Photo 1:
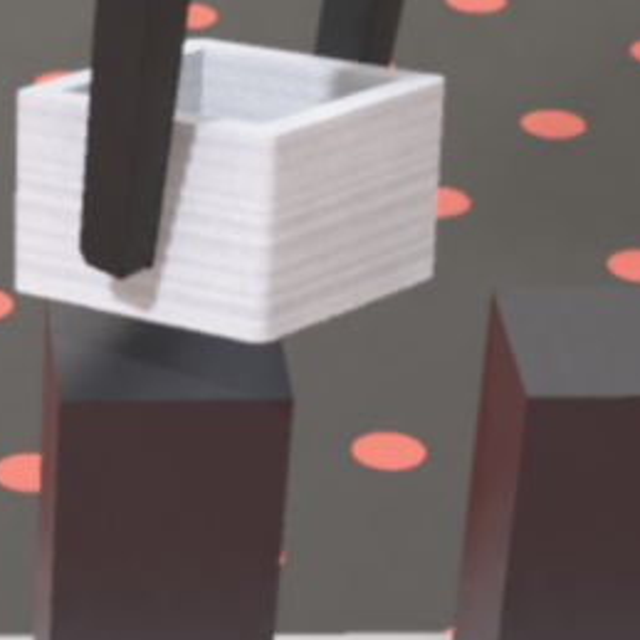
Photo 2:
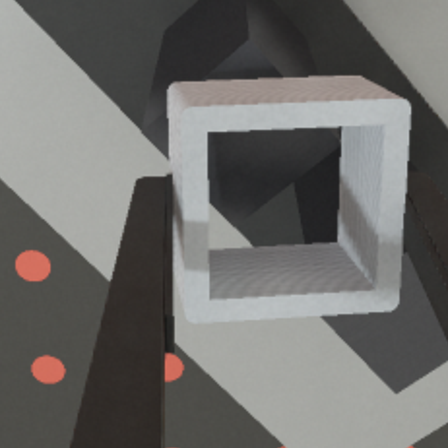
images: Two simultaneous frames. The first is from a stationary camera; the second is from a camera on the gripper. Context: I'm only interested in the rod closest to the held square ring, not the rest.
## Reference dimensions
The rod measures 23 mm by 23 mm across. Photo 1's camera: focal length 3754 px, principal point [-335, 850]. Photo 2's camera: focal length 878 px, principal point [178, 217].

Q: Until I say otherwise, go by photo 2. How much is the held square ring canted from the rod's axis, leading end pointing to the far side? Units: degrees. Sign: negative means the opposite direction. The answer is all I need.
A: 7
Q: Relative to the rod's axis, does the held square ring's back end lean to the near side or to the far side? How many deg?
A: 7° to the near side
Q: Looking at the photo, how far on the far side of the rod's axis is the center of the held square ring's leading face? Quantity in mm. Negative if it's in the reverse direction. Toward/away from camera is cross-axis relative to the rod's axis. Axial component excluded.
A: 4
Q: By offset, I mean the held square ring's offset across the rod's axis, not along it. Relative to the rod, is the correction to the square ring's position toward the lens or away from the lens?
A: Toward the lens
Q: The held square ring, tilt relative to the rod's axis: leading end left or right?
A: left
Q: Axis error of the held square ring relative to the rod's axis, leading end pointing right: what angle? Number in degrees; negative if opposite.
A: -9
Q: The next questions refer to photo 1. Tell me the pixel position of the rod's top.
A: [167, 344]
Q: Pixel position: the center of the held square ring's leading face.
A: [223, 284]
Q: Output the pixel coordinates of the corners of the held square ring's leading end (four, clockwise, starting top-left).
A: [9, 291], [189, 228], [438, 276], [261, 346]
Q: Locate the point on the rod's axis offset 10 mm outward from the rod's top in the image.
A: [172, 254]
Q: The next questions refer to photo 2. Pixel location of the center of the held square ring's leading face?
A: [266, 175]
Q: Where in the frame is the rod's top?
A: [241, 138]
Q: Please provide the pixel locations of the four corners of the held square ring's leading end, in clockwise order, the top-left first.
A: [167, 82], [365, 74], [357, 260], [171, 271]
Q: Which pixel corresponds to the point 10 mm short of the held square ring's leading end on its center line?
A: [279, 193]
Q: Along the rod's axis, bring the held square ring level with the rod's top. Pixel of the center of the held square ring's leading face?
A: [264, 159]
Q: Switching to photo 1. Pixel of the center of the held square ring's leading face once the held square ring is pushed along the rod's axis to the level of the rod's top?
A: [219, 341]
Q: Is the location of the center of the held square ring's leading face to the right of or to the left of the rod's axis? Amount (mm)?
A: 5 mm right
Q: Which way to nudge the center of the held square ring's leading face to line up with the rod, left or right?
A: left
